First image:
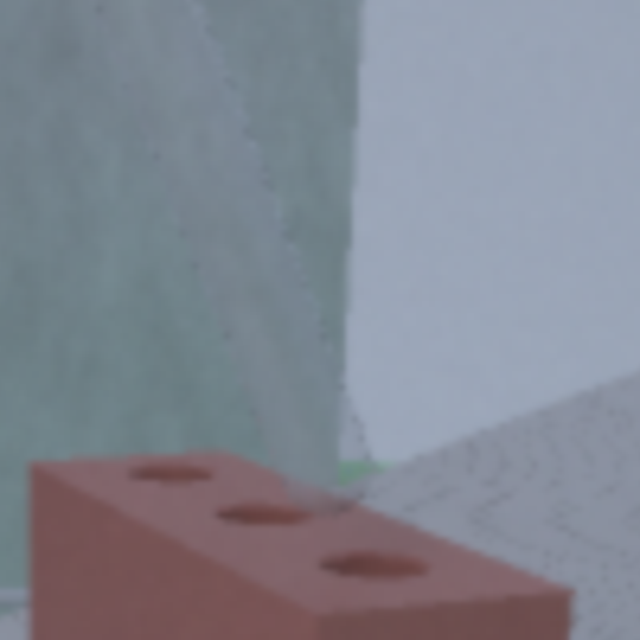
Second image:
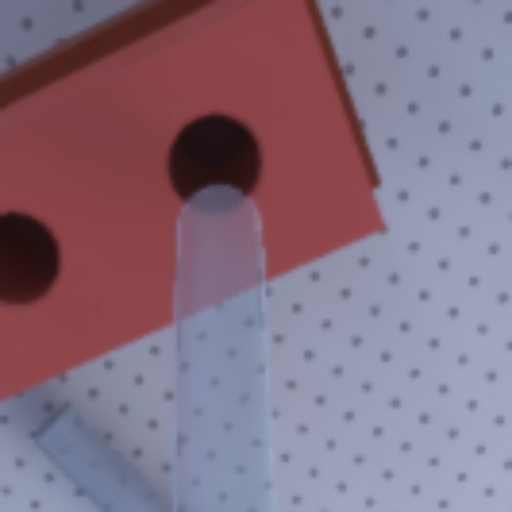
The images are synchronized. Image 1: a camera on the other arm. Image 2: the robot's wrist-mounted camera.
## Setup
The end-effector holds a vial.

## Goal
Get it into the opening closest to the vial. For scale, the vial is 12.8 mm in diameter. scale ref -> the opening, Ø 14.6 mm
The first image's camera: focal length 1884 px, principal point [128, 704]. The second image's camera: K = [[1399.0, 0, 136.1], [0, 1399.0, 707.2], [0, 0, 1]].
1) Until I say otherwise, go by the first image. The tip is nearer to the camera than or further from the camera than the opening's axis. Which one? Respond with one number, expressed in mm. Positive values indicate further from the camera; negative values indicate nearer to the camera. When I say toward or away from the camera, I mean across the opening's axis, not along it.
-1.1
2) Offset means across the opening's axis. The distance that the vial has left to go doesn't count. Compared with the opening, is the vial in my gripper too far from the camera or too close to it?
It's too close to the camera.
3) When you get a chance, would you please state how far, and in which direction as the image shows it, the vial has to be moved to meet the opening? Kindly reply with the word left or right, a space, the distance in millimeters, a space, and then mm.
right 4.8 mm
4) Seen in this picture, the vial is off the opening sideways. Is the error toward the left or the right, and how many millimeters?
Toward the left, 4.8 mm
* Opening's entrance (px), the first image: [374, 564]
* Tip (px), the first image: [342, 510]
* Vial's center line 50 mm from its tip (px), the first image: [206, 157]
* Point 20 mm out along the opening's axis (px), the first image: [382, 420]
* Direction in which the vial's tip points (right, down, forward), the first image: [0.38, 0.88, 0.27]
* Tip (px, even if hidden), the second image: [218, 206]
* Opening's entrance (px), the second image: [214, 165]
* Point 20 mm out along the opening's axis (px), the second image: [215, 187]
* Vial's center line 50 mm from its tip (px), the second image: [222, 429]
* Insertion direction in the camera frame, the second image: [0.04, -0.50, 0.87]
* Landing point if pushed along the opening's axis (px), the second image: [218, 197]
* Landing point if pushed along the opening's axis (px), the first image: [339, 565]
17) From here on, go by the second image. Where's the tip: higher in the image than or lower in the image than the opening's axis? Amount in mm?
Lower, 4.9 mm
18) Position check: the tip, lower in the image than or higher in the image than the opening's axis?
Lower
